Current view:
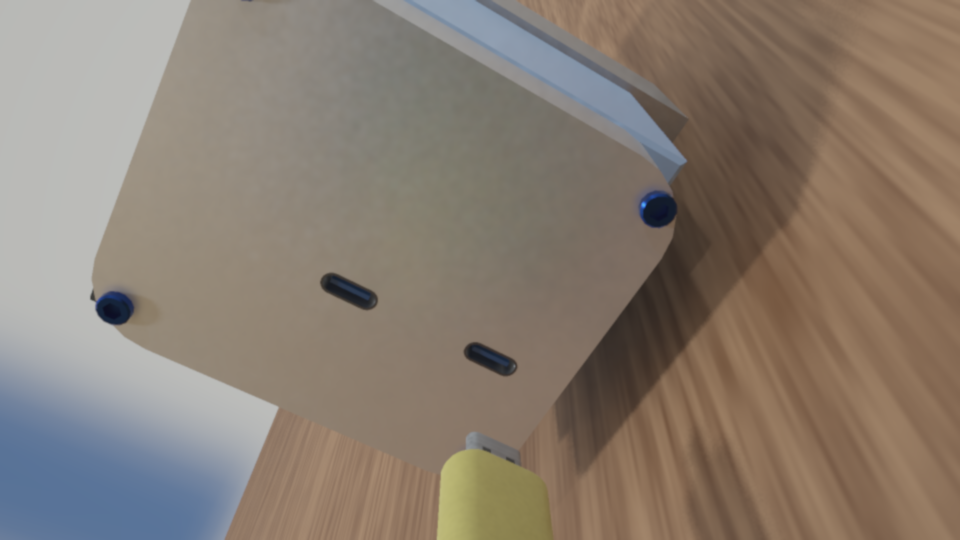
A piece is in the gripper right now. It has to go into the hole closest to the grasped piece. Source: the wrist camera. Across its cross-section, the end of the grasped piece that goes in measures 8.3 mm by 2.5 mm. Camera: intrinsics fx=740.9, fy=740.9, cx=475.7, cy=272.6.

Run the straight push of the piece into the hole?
Yes. It's lined up and straight, so slide it straight in.

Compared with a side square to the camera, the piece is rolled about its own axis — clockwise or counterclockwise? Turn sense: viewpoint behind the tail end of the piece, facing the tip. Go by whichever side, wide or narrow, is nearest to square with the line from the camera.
Clockwise

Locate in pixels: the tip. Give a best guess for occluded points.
[493, 446]

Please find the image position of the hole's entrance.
[490, 359]

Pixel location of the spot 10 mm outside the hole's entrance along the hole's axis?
[491, 395]

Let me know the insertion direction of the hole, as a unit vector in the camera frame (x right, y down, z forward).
[0.00, -0.44, 0.90]

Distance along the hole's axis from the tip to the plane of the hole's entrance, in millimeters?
22.0 mm

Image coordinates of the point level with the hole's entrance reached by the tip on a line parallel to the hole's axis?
[490, 359]

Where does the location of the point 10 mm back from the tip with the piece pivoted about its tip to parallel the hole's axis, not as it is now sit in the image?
[495, 497]

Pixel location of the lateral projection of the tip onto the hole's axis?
[493, 446]

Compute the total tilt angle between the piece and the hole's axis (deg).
0.0
